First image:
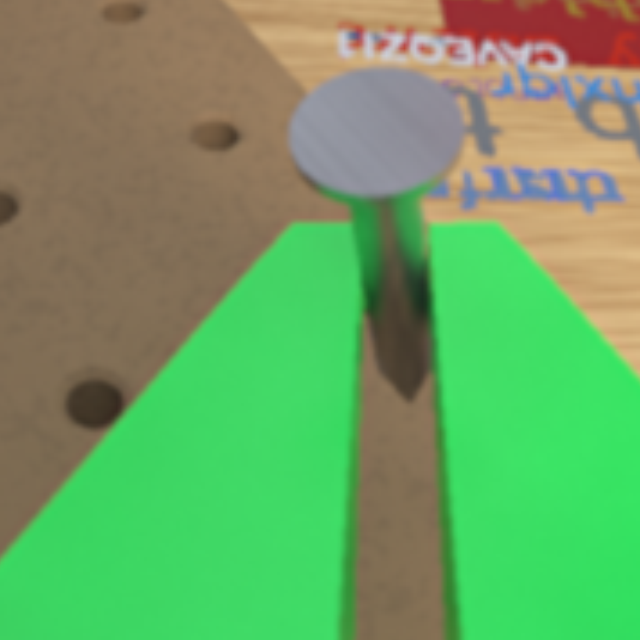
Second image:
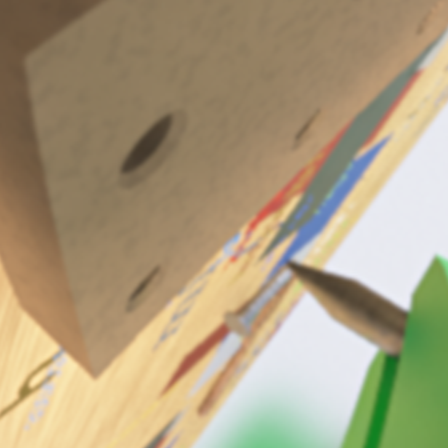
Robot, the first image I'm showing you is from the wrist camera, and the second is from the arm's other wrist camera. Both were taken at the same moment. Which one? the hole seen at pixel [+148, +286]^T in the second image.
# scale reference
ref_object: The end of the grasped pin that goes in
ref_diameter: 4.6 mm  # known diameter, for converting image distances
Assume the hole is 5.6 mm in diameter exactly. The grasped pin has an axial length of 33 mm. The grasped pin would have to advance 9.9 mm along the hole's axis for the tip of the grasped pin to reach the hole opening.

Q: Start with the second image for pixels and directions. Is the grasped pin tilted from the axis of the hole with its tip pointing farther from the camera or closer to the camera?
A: farther

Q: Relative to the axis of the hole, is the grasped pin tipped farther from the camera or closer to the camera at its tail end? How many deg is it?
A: 12° closer

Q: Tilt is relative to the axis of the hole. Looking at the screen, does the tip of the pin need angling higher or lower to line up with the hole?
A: Higher

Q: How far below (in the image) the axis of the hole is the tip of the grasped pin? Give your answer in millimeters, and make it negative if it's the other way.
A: -11.1
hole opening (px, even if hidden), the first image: (518, 497)
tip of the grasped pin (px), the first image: (410, 399)
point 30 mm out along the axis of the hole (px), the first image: (617, 283)
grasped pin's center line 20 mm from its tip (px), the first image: (392, 260)
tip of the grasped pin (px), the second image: (287, 262)
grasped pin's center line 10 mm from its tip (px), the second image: (372, 316)
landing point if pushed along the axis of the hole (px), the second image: (212, 198)
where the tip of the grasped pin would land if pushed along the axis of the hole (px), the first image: (393, 459)

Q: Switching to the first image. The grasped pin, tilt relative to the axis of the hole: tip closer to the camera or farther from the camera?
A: farther

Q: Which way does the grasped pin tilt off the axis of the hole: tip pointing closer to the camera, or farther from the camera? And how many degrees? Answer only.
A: 10° farther
